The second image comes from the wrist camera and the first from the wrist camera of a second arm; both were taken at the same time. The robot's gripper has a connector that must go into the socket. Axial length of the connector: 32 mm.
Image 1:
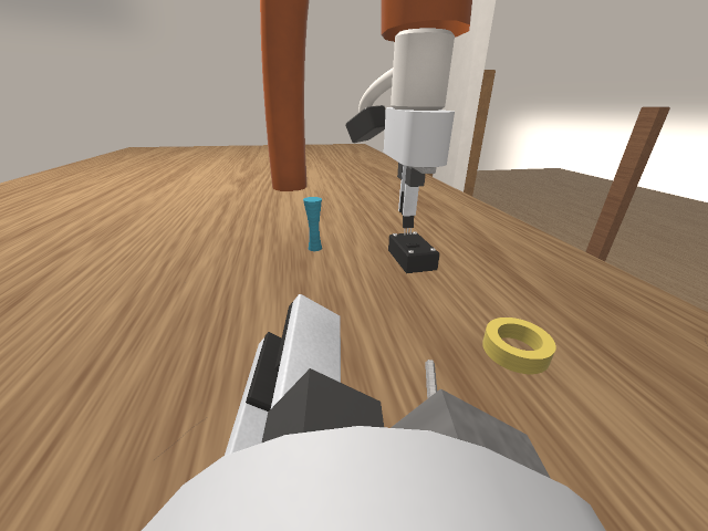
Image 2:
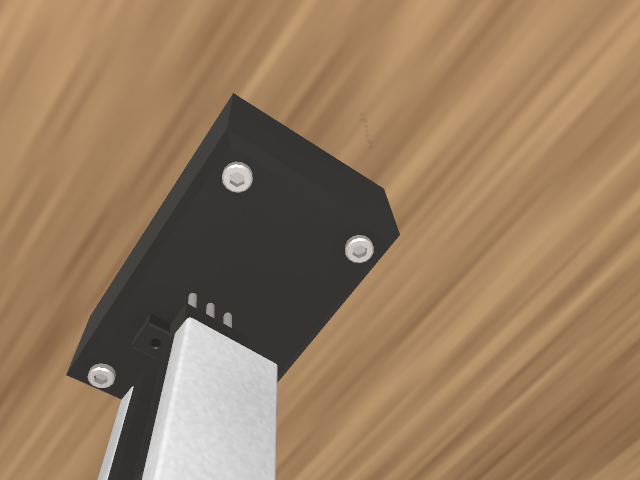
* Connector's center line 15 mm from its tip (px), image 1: (408, 221)
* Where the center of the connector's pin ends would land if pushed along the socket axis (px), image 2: (212, 290)
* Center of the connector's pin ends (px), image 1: (407, 234)
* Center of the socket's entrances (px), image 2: (172, 351)
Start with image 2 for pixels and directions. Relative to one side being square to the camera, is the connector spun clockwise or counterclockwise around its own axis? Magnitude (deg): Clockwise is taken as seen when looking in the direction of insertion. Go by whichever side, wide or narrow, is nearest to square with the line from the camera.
32 degrees clockwise
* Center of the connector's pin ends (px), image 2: (210, 306)
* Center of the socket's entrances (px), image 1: (413, 243)
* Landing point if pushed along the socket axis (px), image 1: (407, 238)
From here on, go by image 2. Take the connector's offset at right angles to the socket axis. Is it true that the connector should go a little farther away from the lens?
Yes
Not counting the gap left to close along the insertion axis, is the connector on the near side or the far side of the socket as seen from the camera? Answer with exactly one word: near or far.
near
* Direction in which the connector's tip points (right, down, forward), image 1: [0.02, 0.94, 0.35]
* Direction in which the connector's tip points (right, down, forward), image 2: [-0.13, -0.38, 0.91]
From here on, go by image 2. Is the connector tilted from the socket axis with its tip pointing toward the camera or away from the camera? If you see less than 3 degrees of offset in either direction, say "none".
Away
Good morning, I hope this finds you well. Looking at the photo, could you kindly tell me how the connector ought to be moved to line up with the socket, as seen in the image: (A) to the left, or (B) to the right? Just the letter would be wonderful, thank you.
A
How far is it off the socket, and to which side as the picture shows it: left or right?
5.1 mm to the right
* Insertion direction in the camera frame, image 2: [-0.06, -0.48, 0.88]
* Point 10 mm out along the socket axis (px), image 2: (165, 387)
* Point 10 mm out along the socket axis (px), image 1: (414, 235)
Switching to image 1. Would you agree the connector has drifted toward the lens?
No
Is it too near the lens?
No
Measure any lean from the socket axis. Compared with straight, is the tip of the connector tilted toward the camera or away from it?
The tip is tilted 7° toward the camera.
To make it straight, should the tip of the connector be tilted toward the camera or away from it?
The tip should be tilted 7° away from the camera.
